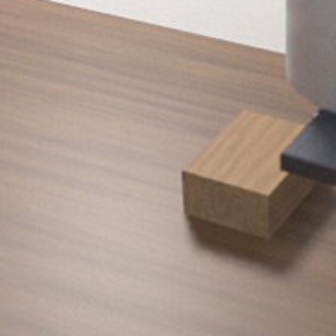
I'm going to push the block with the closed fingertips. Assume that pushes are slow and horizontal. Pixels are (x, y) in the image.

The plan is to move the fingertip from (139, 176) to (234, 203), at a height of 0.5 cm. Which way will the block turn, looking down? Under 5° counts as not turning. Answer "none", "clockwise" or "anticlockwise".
anticlockwise
